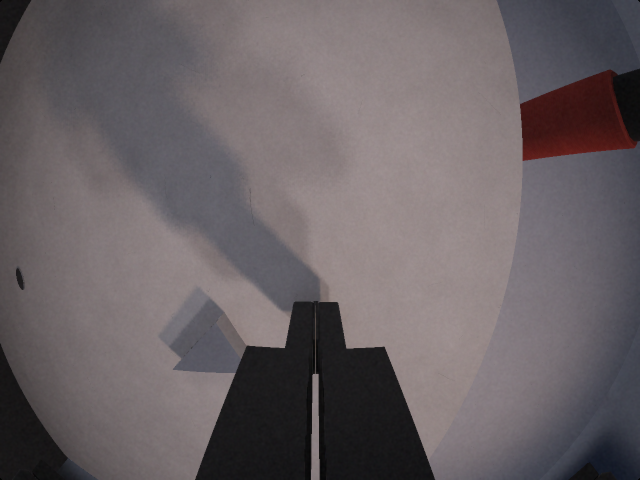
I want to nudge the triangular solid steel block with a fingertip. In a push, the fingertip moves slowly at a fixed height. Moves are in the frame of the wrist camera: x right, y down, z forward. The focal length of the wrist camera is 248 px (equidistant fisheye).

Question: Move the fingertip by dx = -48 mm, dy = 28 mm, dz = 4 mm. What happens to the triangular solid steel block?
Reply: It slides, and turns clockwise by about 30° (seen from above).

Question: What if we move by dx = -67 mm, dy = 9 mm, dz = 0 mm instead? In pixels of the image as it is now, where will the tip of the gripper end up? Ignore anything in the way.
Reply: (194, 325)

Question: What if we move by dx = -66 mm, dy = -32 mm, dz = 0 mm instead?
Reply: (190, 252)
